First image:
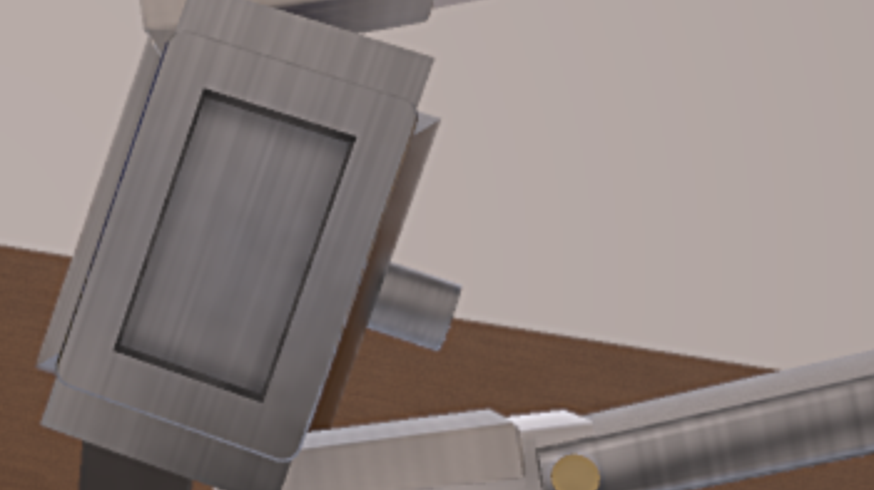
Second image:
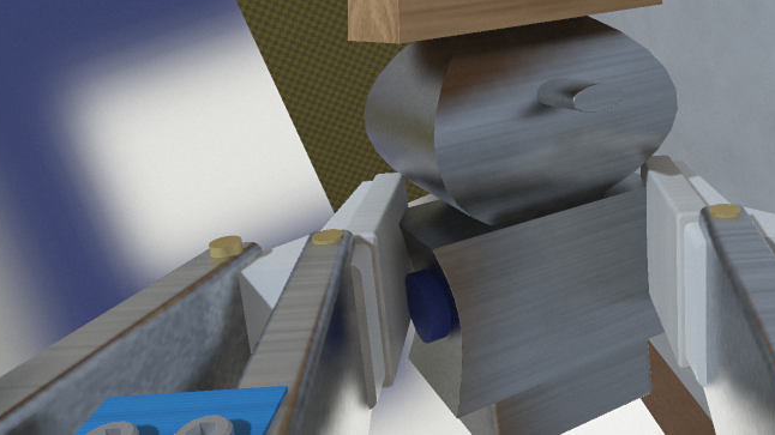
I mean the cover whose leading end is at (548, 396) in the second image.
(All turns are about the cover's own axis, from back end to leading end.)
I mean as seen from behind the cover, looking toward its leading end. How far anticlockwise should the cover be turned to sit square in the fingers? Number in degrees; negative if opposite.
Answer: -28
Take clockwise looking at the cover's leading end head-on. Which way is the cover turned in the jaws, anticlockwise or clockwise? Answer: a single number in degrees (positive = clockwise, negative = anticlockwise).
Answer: 28
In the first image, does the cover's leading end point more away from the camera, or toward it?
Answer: toward
